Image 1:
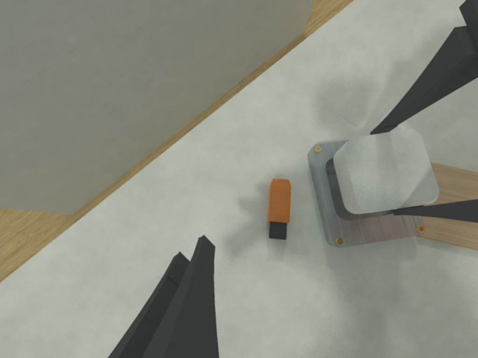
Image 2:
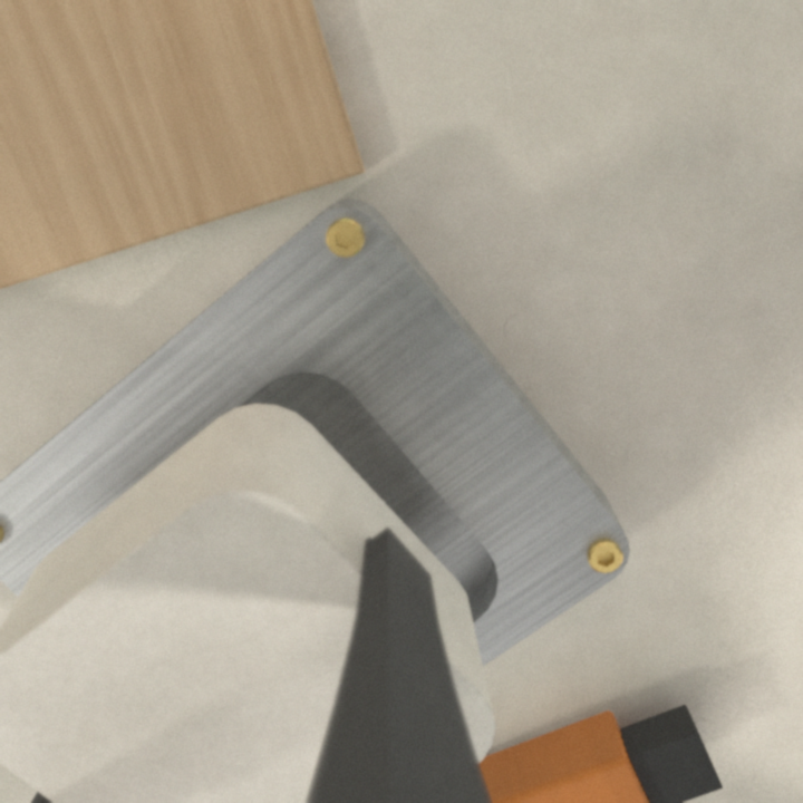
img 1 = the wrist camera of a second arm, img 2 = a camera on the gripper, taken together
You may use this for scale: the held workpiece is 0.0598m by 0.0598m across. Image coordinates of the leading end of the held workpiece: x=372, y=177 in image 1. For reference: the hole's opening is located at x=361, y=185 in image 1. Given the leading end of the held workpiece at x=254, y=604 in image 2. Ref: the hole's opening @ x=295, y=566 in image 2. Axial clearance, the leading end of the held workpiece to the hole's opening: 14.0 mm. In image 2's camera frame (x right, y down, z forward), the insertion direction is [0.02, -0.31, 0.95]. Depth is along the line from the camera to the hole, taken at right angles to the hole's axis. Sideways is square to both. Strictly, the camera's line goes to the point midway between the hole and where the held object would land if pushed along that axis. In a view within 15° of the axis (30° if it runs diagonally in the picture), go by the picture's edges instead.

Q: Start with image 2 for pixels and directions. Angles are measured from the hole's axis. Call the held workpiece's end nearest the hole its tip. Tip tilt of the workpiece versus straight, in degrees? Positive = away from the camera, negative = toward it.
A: -3°
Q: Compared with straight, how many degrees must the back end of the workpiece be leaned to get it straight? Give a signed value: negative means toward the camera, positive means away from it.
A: -3°
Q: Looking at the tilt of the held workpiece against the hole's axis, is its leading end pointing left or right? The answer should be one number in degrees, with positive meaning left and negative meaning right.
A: 6
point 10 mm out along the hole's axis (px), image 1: x=367, y=183
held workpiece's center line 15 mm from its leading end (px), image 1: x=380, y=173
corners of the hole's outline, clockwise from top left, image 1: x=323, y=159, x=383, y=150, x=402, y=212, x=338, y=222
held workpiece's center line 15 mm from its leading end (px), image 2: x=245, y=659
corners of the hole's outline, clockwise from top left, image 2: x=68, y=542, x=313, y=347, x=521, y=590, x=280, y=754
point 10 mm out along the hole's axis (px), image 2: x=288, y=593
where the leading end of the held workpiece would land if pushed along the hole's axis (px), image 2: x=267, y=565
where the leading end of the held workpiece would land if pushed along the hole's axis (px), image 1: x=364, y=180
